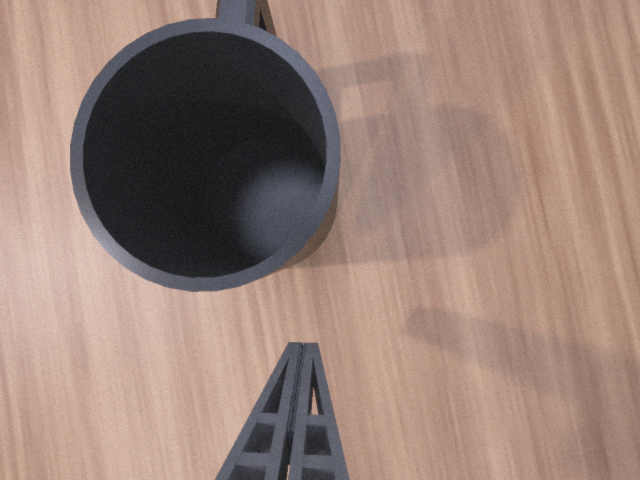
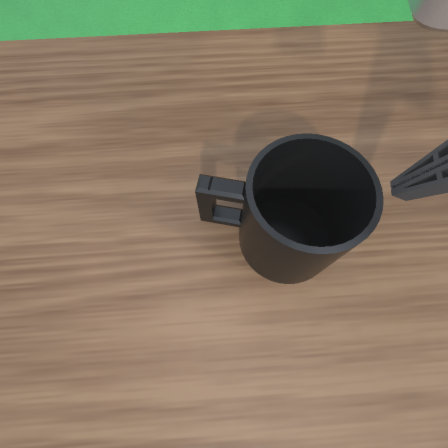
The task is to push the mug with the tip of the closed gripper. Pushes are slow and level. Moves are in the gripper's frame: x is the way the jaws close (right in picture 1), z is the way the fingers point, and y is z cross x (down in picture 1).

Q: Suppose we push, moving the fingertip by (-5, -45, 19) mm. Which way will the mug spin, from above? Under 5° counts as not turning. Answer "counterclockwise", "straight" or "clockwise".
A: counterclockwise

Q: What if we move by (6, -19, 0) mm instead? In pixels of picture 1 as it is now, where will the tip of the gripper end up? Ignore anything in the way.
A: (321, 309)

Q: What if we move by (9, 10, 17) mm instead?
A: (329, 346)
